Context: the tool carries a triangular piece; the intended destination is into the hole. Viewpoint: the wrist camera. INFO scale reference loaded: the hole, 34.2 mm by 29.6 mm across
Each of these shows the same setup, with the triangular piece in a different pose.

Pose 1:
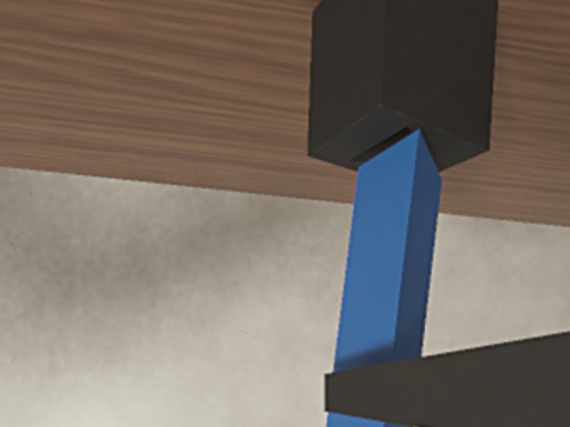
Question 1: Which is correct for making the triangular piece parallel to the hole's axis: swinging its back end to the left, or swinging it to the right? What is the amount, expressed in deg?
Right, 4°
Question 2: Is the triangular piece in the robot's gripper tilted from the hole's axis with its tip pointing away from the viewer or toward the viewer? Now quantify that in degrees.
Away, 7°
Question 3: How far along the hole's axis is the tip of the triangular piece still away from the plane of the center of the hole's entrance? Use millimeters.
3.5 mm

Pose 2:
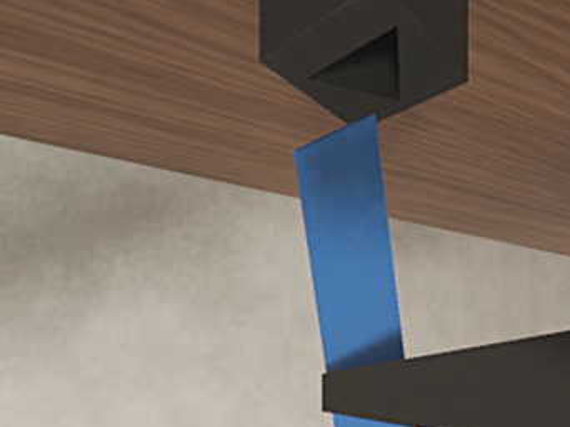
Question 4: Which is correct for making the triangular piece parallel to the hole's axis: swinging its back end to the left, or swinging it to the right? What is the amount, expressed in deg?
Left, 8°
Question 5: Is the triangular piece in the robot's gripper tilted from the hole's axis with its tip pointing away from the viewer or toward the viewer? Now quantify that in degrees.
Toward, 9°
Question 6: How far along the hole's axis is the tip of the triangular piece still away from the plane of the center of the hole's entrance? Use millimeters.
16.8 mm

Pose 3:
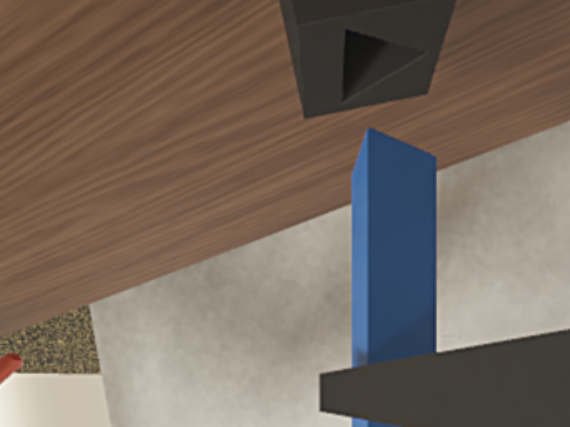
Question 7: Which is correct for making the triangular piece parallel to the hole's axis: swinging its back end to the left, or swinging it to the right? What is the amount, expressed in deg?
Right, 12°
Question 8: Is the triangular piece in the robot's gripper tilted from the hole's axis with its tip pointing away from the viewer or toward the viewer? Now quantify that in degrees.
0°
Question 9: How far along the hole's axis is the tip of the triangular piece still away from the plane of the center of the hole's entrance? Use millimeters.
29.1 mm

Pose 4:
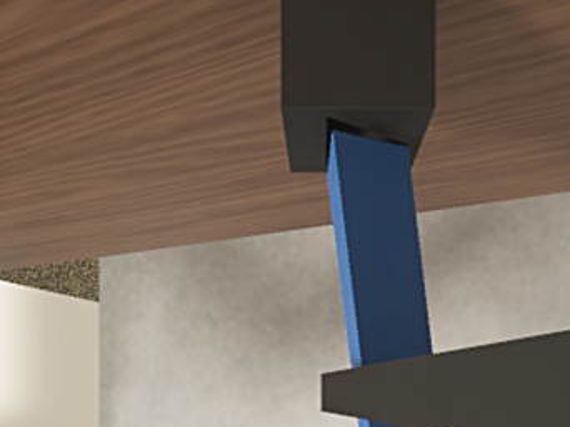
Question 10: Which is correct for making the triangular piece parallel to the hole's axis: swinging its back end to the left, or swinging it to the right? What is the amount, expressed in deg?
Left, 7°
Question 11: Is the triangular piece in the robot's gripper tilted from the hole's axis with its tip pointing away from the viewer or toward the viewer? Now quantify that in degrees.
Toward, 1°
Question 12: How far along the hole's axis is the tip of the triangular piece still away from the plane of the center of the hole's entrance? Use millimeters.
6.3 mm

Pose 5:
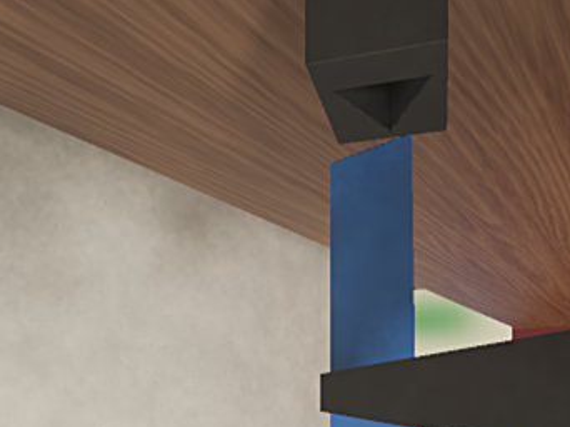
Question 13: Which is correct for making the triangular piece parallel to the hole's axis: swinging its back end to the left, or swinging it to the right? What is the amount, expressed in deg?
Left, 1°
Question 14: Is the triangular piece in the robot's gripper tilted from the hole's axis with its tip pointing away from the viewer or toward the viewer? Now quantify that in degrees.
Away, 5°
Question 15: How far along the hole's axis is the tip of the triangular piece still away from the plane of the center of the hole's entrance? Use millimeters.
18.8 mm

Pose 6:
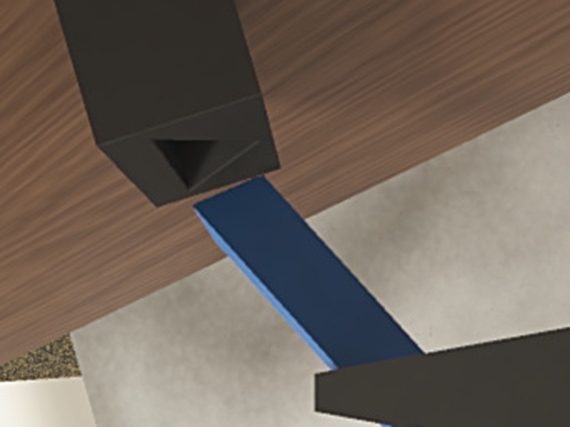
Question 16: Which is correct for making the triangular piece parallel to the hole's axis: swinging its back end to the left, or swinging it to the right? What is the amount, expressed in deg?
Left, 25°
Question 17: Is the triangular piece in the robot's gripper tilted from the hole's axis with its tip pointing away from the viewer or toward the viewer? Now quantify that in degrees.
Away, 4°
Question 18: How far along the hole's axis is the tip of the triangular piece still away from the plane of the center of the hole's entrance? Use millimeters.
11.0 mm

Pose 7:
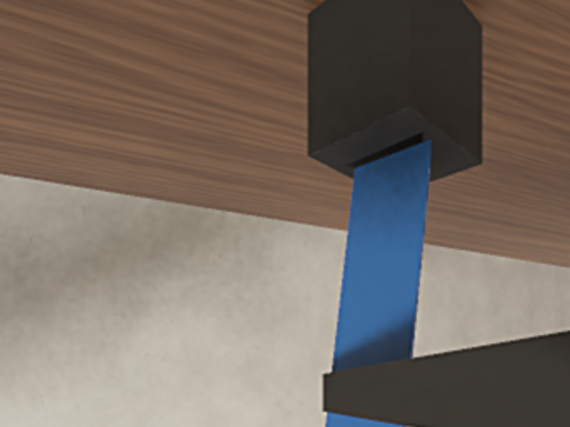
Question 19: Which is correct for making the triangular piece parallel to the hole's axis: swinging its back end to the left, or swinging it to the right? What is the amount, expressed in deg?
Right, 5°
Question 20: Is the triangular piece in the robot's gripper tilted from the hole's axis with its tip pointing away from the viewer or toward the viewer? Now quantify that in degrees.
Away, 8°
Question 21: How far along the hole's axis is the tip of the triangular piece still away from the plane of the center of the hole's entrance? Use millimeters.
2.6 mm

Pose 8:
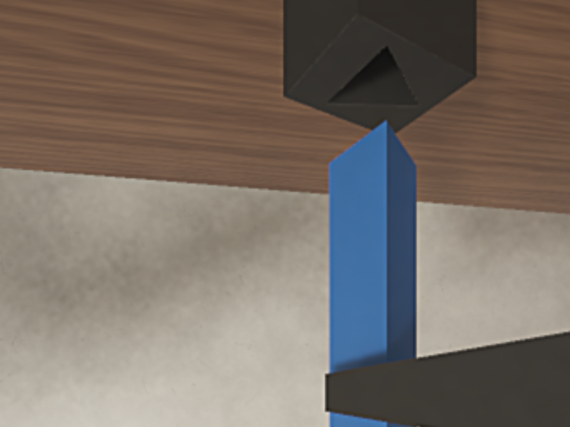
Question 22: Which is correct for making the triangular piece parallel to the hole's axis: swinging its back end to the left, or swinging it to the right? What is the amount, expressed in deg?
0°
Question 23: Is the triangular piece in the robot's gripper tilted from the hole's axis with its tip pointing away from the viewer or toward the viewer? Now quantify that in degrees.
0°
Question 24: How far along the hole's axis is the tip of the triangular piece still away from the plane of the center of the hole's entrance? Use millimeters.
20.8 mm
